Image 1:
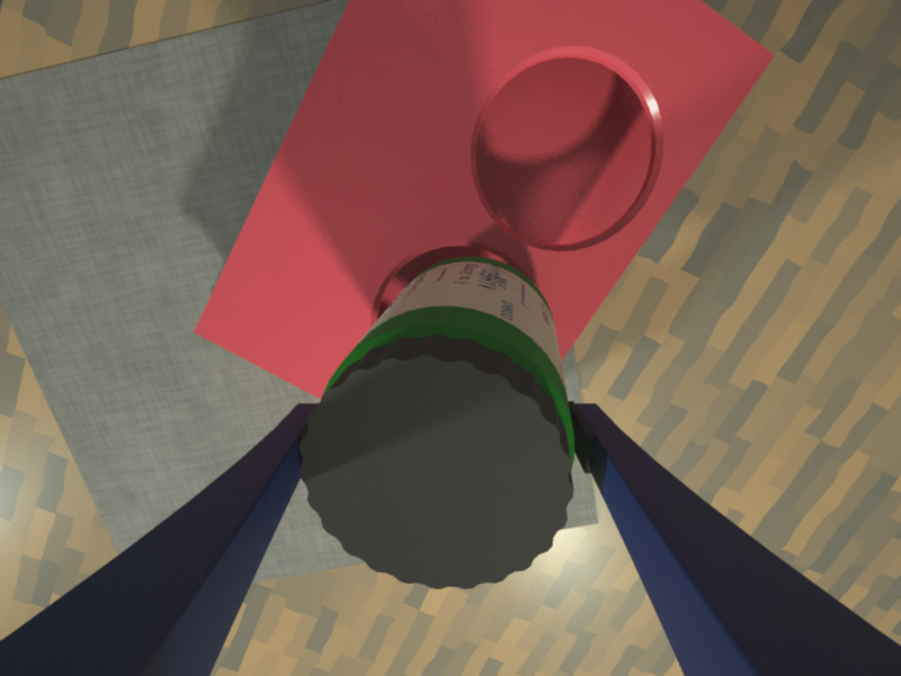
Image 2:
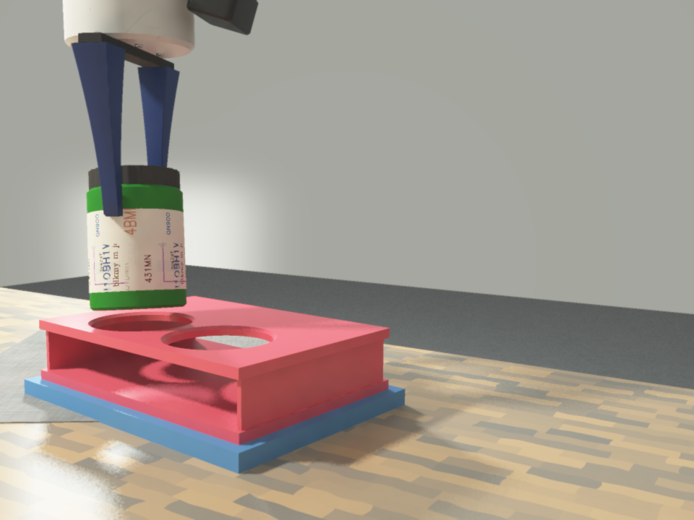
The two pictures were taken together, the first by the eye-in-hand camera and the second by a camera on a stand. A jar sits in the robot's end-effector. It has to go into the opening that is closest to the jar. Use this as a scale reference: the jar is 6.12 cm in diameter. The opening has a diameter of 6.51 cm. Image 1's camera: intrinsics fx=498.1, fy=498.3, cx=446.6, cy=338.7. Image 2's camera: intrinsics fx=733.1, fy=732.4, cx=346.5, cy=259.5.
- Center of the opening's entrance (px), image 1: (457, 329)
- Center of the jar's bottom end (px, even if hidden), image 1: (472, 335)
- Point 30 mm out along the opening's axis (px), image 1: (459, 353)
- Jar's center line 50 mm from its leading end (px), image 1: (455, 396)
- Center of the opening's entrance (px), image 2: (142, 320)
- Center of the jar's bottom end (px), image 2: (139, 308)
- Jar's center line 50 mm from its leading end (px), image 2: (136, 232)
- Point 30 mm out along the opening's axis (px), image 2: (141, 276)
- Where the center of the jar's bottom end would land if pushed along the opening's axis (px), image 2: (139, 322)
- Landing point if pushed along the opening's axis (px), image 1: (471, 329)

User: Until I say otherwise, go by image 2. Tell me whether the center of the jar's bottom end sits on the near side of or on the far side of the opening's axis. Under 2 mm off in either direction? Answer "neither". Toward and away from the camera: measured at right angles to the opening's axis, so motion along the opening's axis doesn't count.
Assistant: Near side

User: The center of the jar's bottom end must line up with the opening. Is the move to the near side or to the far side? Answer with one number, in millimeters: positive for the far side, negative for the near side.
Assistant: 4.9

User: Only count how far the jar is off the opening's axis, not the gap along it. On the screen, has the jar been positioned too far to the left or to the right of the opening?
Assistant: It has been positioned too far to the left.

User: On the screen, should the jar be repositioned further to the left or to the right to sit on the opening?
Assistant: It should be repositioned further to the right.

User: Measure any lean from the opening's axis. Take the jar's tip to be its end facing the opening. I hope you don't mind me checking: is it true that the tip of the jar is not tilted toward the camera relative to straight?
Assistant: No

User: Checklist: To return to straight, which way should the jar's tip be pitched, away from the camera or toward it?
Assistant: The tip should be pitched 9° away from the camera.

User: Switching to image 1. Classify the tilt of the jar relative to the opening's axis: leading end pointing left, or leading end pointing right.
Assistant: Right

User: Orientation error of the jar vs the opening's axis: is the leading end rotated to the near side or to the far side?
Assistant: Near side

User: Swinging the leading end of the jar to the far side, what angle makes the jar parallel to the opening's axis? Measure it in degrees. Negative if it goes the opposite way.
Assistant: 3
